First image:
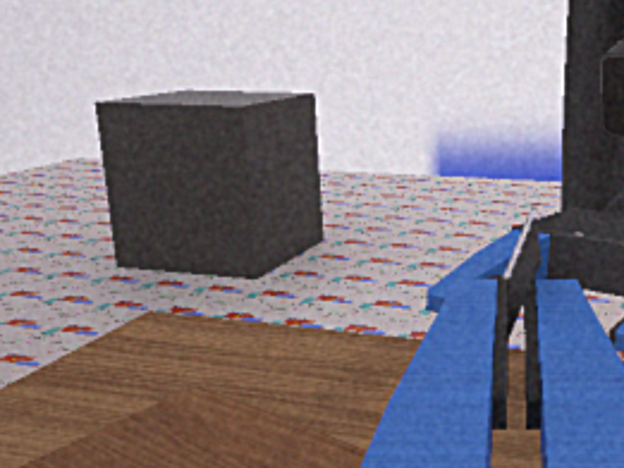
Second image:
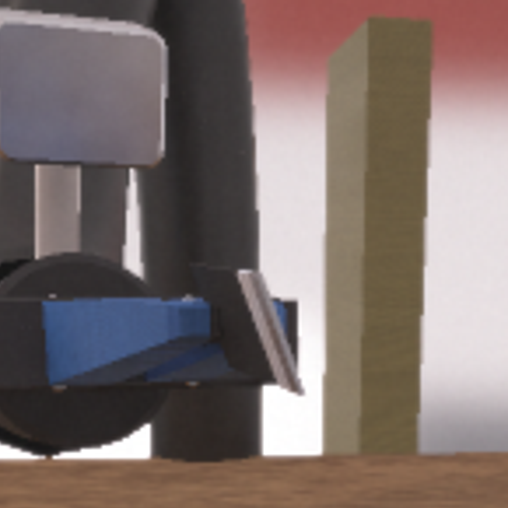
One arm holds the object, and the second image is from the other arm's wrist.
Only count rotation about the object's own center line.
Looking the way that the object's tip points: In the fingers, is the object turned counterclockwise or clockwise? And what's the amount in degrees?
Clockwise, 21.4°

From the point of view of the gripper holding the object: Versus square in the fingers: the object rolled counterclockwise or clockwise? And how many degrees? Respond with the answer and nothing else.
Clockwise, 21.4°
